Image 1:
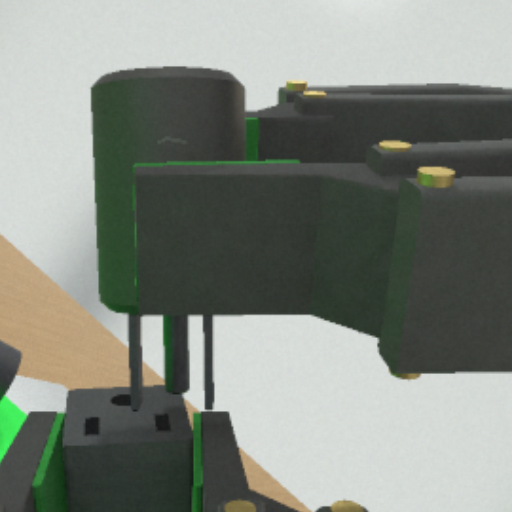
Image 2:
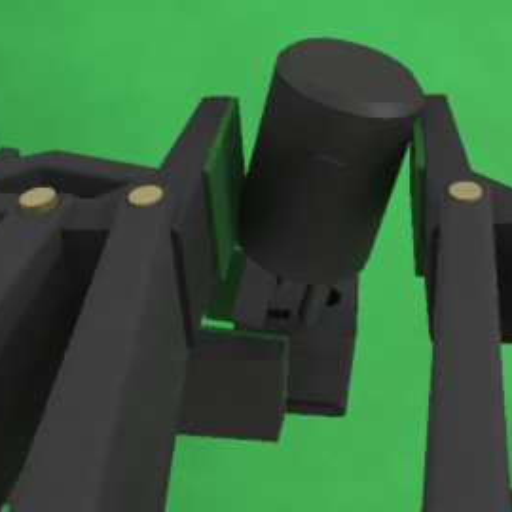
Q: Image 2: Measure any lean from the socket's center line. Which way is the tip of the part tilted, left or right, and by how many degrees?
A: Left, 9 degrees
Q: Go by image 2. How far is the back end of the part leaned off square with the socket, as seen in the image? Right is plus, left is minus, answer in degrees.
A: 9°
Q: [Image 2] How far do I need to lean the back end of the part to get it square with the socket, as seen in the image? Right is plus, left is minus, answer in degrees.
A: -9°
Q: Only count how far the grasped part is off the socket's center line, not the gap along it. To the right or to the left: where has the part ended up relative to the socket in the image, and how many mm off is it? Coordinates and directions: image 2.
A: To the left, 4 mm
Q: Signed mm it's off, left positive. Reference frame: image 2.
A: 4 mm
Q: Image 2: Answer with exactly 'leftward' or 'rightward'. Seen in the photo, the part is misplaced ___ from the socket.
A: leftward
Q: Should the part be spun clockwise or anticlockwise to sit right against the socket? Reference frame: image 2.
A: anticlockwise
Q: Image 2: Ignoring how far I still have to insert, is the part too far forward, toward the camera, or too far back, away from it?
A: It's too far forward.
